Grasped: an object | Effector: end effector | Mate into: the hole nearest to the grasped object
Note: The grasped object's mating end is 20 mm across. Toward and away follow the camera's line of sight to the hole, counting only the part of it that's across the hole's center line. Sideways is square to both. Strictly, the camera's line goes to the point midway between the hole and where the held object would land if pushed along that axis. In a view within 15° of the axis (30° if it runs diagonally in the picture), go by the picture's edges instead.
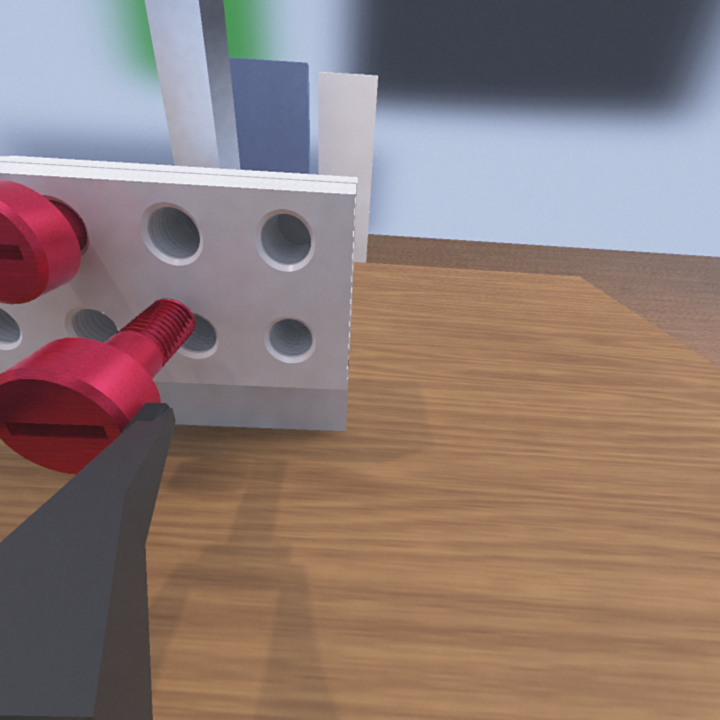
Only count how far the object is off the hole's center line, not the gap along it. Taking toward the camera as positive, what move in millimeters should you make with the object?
-4.8 mm
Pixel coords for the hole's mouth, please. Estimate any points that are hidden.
[192, 336]
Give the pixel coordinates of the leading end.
[173, 318]
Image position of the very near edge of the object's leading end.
[185, 305]
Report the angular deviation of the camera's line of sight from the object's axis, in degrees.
35.3°
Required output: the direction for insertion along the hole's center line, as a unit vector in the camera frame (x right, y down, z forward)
[0.00, -0.52, 0.85]
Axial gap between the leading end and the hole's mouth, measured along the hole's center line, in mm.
5.3 mm
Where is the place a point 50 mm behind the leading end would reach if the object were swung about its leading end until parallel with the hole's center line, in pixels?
[106, 381]
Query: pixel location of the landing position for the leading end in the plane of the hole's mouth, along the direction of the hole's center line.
[178, 313]
